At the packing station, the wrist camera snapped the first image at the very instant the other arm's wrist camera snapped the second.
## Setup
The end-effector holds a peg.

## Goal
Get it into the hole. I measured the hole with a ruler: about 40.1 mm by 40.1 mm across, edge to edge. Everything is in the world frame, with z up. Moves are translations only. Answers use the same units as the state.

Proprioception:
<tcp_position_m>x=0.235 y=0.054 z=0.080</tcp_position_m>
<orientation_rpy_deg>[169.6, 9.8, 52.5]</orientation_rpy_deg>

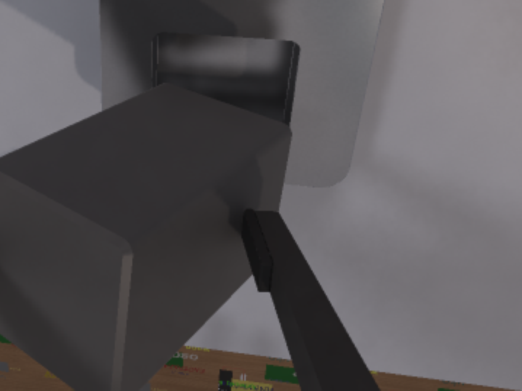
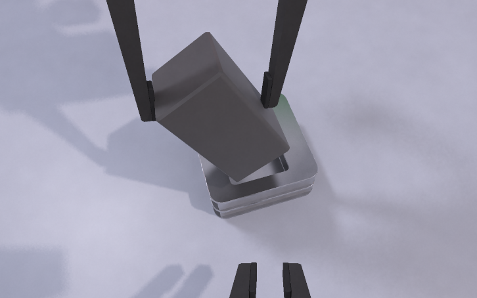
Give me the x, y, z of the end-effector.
x=0.235 y=0.054 z=0.080
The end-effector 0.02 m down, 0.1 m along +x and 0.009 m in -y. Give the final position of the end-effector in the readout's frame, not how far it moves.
x=0.335 y=0.045 z=0.060
